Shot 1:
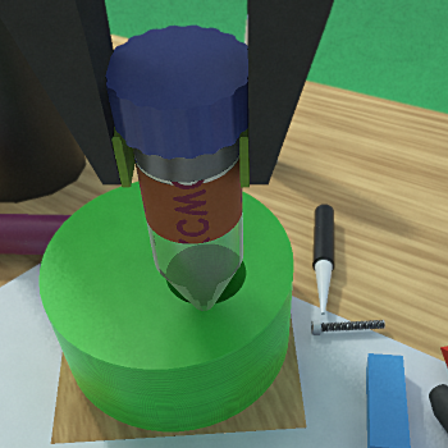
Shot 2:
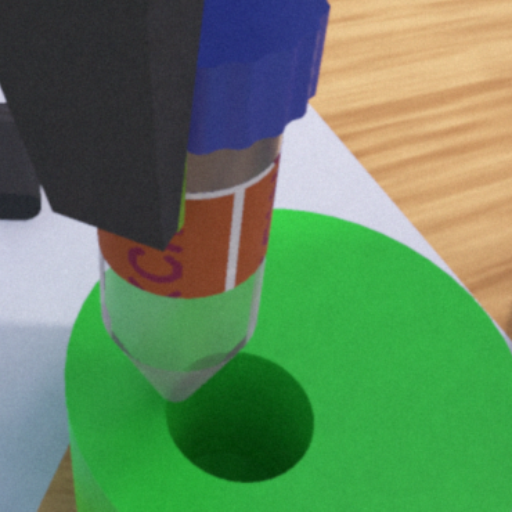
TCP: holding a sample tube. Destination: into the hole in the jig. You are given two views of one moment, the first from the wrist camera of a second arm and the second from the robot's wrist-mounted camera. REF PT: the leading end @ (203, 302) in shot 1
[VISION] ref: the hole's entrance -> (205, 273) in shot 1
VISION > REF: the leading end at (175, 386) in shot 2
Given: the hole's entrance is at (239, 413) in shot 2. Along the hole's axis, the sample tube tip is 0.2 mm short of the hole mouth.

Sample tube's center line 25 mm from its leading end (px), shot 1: (198, 251)
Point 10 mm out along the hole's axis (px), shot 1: (204, 253)
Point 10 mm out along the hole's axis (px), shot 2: (243, 381)
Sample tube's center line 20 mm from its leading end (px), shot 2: (178, 321)
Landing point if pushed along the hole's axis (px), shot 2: (175, 386)
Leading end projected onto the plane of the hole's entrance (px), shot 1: (203, 303)
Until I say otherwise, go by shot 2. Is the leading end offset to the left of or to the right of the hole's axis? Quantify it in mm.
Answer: Left, 12 mm
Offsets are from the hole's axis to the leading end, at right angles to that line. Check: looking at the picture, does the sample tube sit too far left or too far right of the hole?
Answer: Too far left
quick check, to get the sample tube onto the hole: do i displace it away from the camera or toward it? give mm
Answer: toward the camera, 4 mm
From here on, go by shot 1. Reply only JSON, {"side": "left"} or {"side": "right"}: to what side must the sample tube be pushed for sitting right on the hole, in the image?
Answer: {"side": "right"}
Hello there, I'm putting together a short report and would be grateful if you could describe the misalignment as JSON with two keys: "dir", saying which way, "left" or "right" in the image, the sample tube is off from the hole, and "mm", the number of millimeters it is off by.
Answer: {"dir": "left", "mm": 2}
